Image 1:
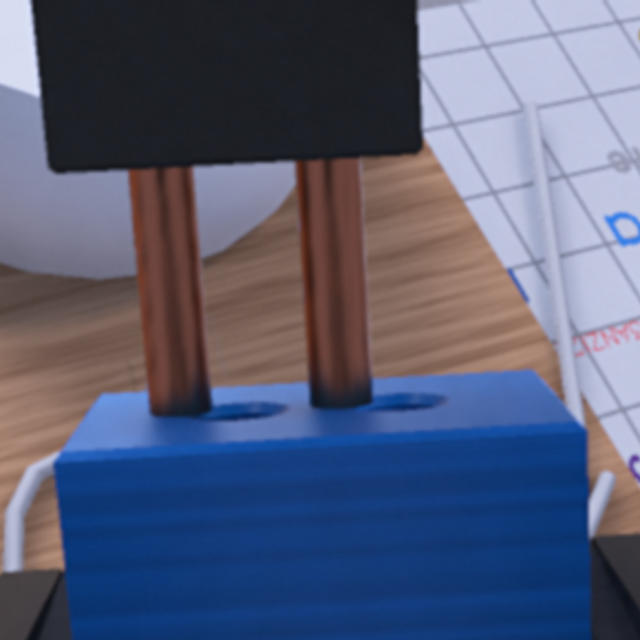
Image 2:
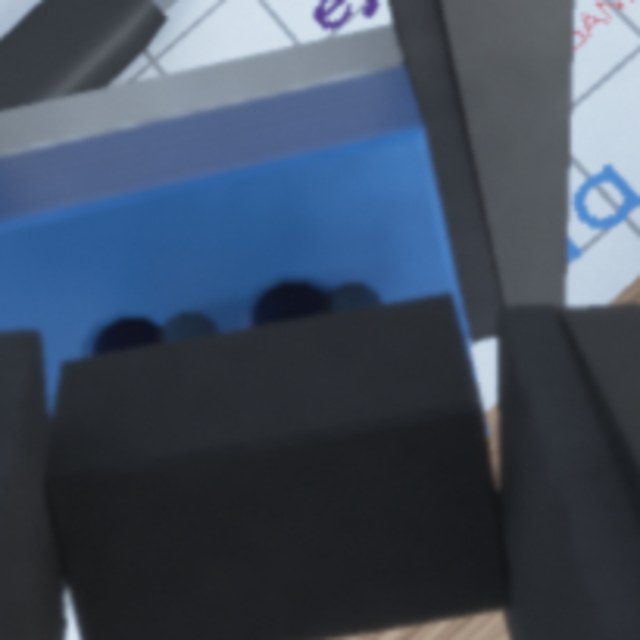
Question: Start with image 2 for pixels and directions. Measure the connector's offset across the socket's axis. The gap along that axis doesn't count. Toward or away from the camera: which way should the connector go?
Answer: Away from the camera

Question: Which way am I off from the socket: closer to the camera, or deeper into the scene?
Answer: Closer to the camera.

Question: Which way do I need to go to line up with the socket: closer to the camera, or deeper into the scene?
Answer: Deeper into the scene.

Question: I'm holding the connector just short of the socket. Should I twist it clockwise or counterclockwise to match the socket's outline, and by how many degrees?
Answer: Counterclockwise, 3 degrees.

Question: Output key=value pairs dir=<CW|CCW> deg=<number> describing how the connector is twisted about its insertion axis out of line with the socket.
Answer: dir=CW deg=3

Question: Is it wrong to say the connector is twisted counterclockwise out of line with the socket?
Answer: Yes

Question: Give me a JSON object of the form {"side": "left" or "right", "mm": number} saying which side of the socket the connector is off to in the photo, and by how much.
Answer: {"side": "right", "mm": 3}

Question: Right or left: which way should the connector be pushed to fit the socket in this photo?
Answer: It should be pushed to the left.

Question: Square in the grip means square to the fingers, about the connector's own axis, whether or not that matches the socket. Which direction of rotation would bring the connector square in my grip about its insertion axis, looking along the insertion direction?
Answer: Clockwise

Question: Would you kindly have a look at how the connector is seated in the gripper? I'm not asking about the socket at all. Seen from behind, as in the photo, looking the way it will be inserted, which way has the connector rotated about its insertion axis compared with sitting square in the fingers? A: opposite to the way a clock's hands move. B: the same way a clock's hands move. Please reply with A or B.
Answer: A

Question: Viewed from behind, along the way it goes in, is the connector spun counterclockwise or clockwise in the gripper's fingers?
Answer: counterclockwise
